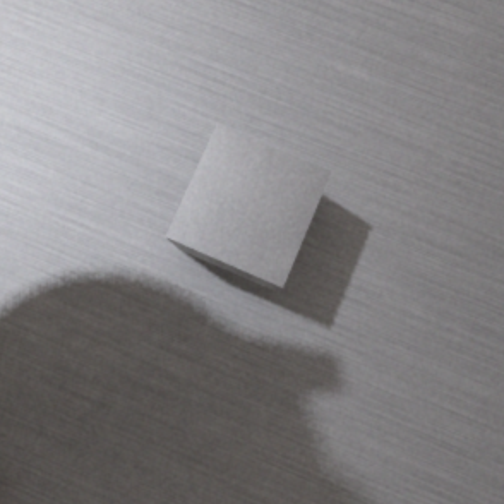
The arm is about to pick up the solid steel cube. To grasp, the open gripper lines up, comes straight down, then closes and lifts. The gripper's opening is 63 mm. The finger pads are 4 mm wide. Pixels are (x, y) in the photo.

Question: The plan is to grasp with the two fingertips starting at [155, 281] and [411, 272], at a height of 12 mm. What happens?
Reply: It slips out as the fingers close.
